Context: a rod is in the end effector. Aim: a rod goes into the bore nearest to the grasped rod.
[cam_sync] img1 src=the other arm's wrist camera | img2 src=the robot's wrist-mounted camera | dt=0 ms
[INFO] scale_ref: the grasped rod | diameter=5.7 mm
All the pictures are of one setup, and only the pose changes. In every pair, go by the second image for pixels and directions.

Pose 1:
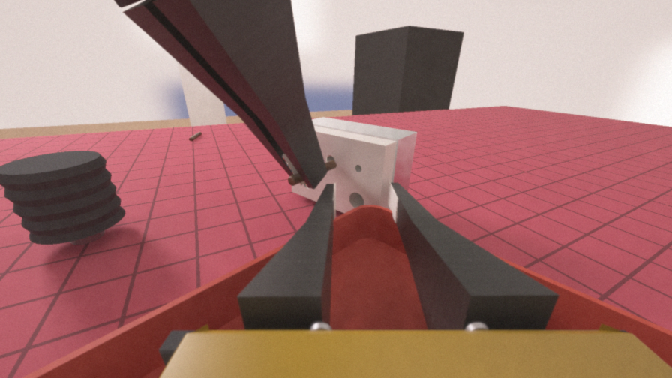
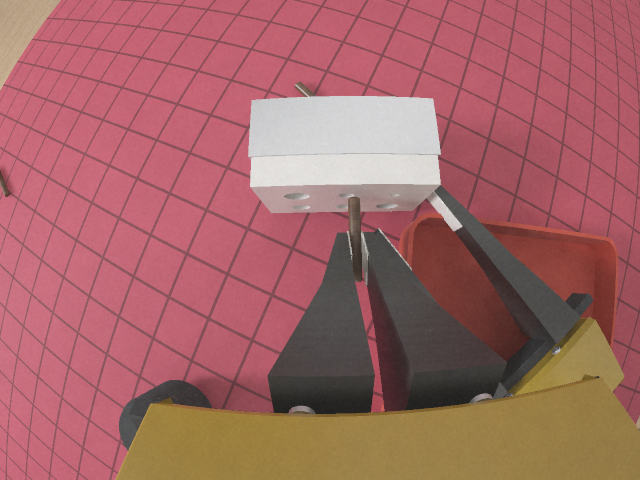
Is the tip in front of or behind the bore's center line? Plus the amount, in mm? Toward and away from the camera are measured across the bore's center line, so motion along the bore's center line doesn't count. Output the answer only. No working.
1.4 mm behind
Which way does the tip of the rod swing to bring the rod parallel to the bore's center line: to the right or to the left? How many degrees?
0 degrees
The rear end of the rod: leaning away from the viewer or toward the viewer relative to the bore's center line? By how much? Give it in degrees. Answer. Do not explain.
0 degrees
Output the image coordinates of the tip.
(353, 198)

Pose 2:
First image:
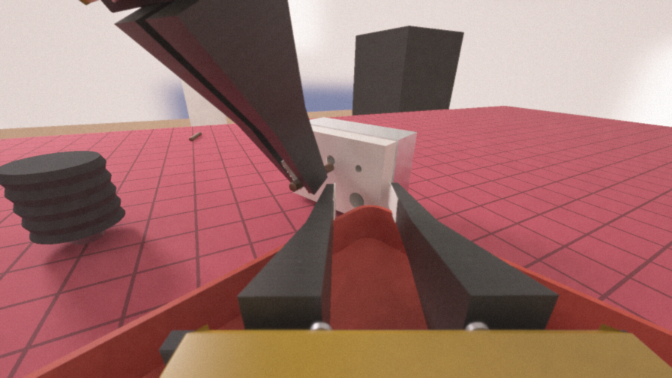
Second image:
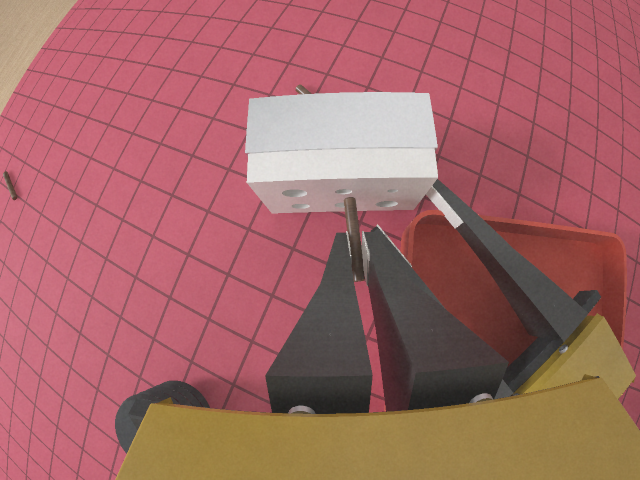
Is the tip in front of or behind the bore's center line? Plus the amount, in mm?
2.9 mm behind
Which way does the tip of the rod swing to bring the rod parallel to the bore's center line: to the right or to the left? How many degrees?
5 degrees right
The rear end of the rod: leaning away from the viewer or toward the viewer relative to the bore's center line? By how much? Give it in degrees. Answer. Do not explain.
2 degrees away
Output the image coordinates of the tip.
(349, 198)

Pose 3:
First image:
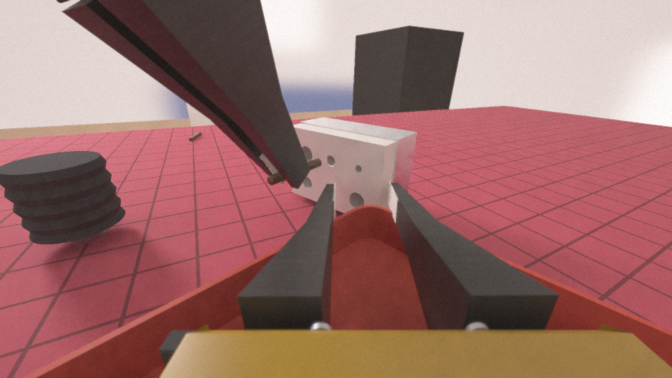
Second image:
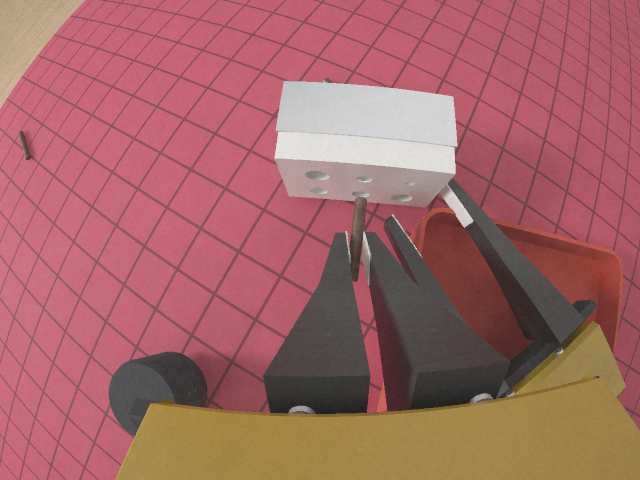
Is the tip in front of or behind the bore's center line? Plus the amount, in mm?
1.7 mm in front
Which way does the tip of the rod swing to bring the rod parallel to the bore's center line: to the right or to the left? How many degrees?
3 degrees left
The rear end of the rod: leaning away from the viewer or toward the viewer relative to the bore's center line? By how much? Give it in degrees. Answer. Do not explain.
2 degrees away
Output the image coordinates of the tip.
(361, 198)

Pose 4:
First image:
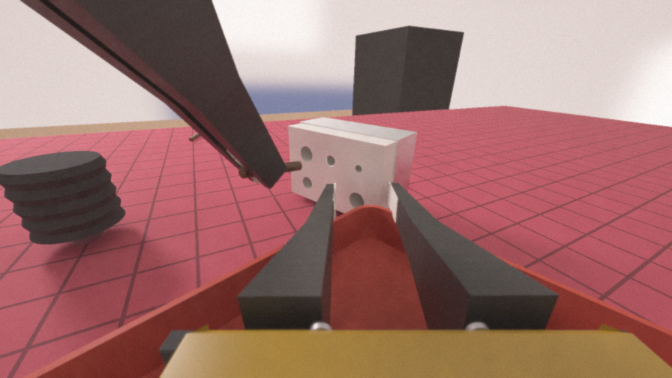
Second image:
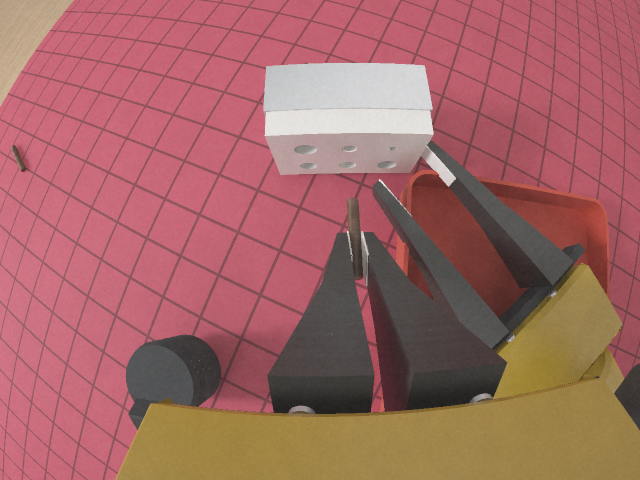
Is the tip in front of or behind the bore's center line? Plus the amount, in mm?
4.5 mm in front
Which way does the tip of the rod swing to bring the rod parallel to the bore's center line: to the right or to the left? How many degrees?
1 degree right
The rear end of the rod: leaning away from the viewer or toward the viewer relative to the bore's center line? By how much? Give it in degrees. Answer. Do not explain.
10 degrees toward
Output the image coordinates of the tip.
(352, 199)

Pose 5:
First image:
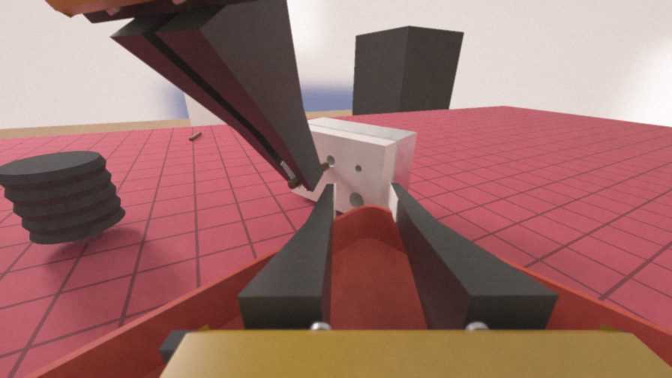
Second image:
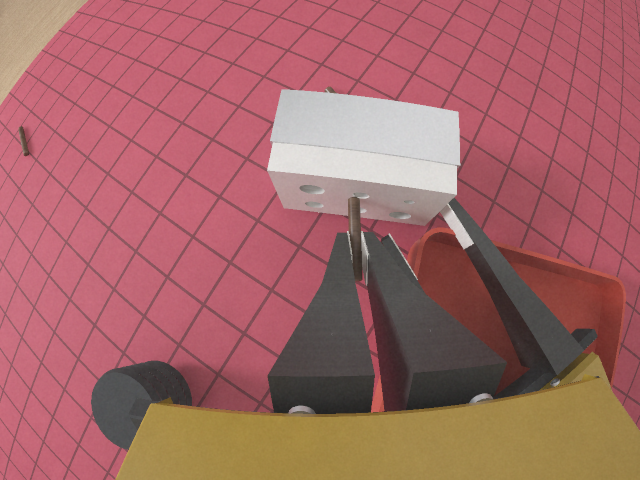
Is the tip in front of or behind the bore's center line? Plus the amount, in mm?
3.8 mm behind
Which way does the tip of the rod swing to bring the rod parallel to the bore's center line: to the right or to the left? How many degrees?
8 degrees right
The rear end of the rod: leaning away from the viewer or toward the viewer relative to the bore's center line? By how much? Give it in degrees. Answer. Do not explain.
1 degree away
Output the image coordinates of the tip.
(353, 198)
